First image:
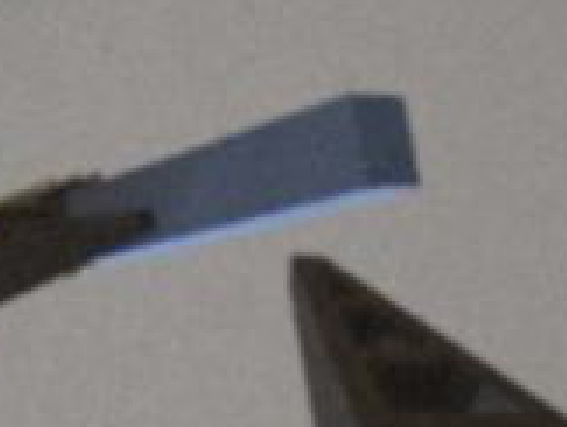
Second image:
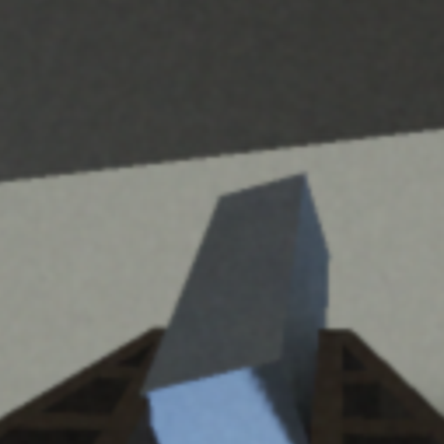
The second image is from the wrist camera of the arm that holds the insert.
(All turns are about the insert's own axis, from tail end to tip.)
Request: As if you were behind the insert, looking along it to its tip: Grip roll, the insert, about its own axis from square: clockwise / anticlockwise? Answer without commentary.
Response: anticlockwise
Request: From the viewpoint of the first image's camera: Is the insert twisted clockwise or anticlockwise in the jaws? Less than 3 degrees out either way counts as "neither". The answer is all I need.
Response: clockwise
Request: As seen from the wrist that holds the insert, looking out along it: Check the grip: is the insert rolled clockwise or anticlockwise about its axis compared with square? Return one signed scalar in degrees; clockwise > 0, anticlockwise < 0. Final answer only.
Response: -16
